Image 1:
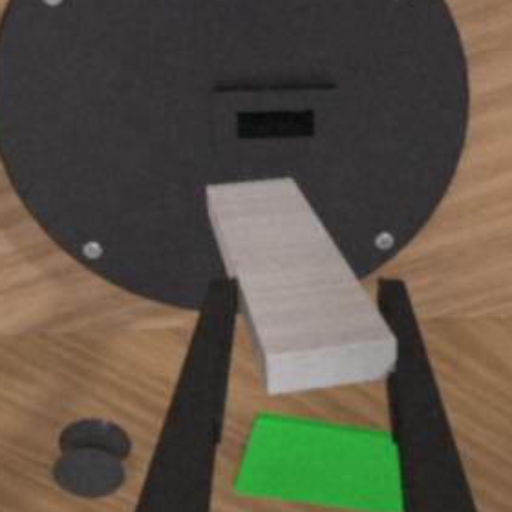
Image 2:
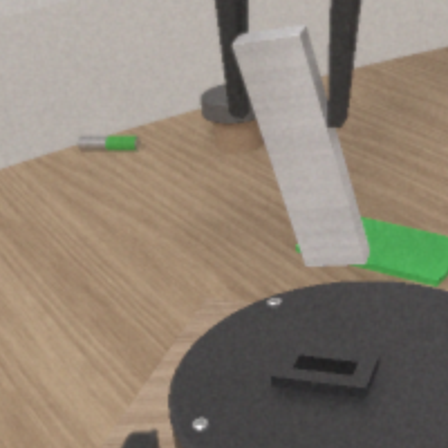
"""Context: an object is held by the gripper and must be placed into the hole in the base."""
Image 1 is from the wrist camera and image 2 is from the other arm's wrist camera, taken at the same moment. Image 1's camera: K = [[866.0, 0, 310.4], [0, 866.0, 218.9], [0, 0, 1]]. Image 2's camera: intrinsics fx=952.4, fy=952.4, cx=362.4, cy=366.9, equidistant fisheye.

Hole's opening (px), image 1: (275, 124)
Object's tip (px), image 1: (250, 195)
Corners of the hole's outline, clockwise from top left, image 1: (236, 111), (314, 109), (314, 137), (237, 139)
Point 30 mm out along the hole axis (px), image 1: (279, 181)
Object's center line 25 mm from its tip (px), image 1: (270, 238)
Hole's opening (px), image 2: (325, 365)
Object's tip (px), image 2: (338, 259)
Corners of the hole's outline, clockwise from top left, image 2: (299, 354), (358, 362), (352, 375), (292, 368)
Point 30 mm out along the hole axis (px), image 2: (320, 283)
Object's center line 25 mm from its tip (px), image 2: (316, 189)
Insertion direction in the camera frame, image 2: [0.03, 0.82, 0.57]
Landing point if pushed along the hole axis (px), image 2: (343, 372)
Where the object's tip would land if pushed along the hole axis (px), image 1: (250, 115)
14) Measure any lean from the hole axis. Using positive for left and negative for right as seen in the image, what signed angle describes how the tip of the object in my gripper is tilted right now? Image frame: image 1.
9°
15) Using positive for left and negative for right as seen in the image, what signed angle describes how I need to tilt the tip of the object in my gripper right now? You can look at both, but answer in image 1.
-9°
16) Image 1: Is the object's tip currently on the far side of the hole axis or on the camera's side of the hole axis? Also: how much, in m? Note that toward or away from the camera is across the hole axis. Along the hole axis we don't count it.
Camera's side, 0.0026 m
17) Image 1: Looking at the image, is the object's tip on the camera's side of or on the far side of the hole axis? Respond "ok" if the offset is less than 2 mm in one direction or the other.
Camera's side
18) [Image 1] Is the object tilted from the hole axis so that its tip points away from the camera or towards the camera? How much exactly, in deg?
Away, 10 deg
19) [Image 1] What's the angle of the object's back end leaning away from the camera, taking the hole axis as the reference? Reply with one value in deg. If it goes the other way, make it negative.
-10
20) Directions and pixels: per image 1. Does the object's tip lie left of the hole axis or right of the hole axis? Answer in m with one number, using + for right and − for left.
-0.0065
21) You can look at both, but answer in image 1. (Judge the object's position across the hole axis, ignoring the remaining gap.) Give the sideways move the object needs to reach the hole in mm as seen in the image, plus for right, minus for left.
+6.5 mm
